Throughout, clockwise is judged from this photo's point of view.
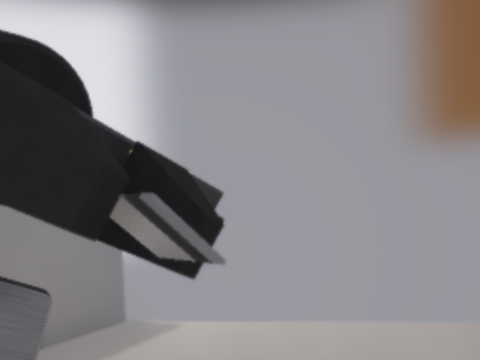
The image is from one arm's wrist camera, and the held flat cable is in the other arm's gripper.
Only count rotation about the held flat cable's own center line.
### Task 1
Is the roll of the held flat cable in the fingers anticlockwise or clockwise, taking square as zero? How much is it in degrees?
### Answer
clockwise, 15°

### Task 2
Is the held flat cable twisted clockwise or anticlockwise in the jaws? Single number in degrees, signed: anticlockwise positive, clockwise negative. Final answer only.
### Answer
-15
